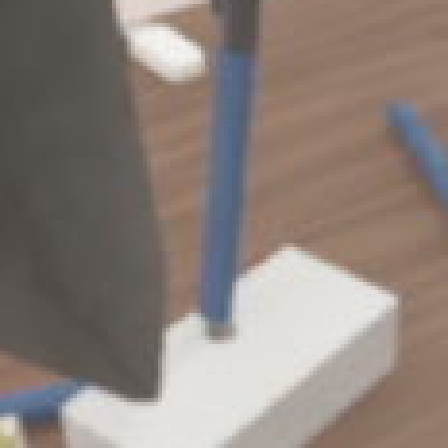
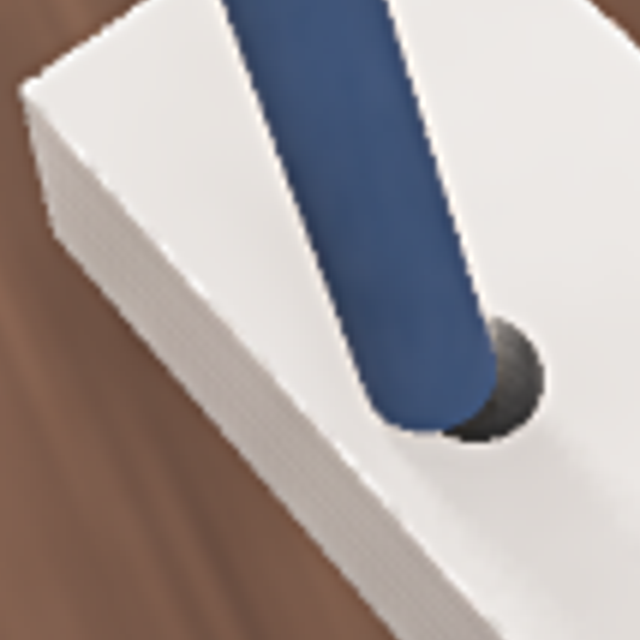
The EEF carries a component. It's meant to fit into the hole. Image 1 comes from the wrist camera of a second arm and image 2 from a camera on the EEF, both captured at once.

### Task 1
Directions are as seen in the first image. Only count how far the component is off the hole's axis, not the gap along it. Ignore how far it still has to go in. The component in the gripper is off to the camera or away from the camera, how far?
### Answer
Away from the camera, 3.0 mm.
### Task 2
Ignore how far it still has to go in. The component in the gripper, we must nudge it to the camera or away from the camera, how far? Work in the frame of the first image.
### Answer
To the camera, 3.0 mm.
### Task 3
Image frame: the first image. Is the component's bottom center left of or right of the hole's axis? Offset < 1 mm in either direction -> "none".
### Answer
left
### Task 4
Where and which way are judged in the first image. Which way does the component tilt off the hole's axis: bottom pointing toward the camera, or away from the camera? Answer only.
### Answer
toward
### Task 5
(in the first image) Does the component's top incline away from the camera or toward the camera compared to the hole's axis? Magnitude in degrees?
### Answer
11° away
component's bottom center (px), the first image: (214, 314)
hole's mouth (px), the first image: (221, 330)
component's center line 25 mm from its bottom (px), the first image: (221, 227)
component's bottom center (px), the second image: (429, 372)
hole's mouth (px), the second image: (474, 376)
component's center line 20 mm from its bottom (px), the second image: (372, 202)
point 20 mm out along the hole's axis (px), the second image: (475, 243)
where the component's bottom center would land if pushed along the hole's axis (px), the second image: (429, 391)
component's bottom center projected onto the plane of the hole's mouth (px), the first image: (215, 323)
